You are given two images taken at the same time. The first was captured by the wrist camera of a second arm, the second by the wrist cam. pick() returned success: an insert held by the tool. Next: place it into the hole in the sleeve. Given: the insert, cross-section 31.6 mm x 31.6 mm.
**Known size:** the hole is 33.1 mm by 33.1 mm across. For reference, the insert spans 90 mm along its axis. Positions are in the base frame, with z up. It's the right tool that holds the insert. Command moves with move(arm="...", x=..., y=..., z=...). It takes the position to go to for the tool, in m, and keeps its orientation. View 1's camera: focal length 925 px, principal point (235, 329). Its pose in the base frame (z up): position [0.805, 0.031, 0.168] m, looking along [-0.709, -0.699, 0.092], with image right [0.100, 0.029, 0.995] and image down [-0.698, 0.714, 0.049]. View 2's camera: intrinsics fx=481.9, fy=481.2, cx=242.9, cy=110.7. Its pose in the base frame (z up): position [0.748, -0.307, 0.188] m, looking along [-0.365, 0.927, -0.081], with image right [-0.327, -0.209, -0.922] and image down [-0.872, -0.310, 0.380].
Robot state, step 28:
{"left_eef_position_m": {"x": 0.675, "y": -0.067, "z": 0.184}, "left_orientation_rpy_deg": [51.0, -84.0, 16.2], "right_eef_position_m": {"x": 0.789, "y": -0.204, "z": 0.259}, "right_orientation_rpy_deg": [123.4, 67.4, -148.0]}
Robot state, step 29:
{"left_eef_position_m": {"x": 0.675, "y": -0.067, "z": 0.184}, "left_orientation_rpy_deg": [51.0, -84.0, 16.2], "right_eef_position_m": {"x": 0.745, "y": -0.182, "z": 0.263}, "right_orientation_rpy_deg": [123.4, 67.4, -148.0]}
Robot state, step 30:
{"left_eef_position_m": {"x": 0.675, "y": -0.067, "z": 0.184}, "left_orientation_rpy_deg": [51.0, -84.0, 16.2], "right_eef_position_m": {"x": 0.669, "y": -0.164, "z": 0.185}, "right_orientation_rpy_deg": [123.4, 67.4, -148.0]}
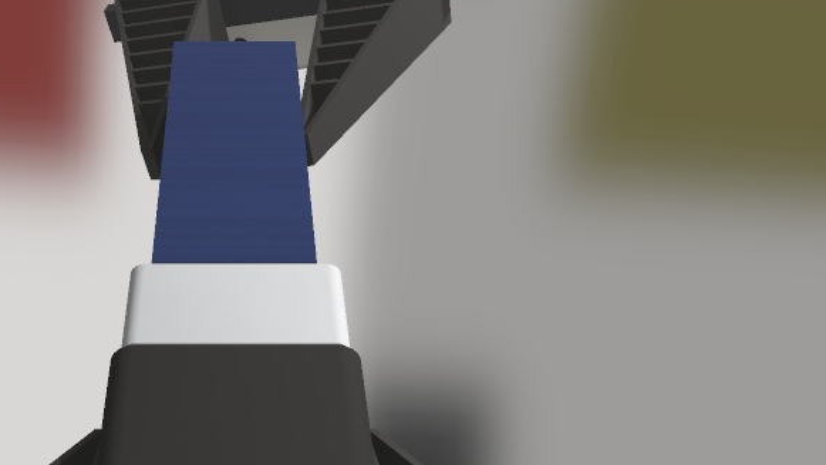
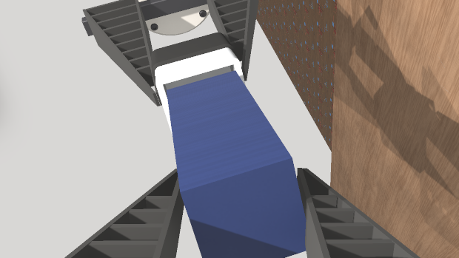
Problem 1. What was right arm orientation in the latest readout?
[123.4, 67.4, -148.0]
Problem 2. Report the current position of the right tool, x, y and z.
{"x": 0.669, "y": -0.164, "z": 0.185}
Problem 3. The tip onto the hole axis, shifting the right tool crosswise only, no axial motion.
move(arm="right", x=0.669, y=-0.164, z=0.185)
